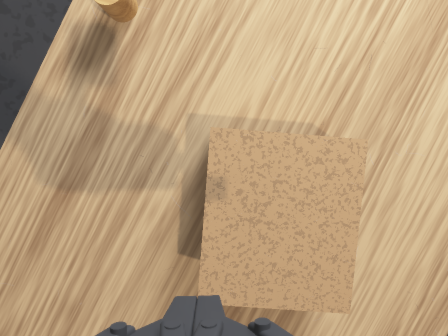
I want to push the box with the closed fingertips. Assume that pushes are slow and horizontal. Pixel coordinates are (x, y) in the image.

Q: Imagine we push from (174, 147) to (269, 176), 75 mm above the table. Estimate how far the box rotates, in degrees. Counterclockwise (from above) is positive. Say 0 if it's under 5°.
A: -19
